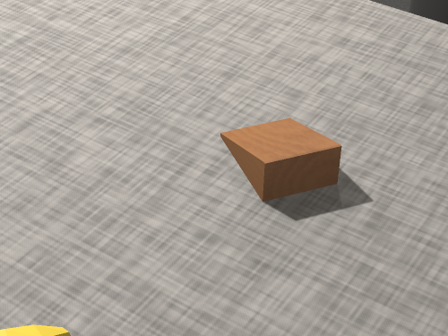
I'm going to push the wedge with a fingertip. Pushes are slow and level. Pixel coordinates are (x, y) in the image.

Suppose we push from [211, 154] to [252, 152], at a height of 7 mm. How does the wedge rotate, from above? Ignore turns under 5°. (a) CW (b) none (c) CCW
a
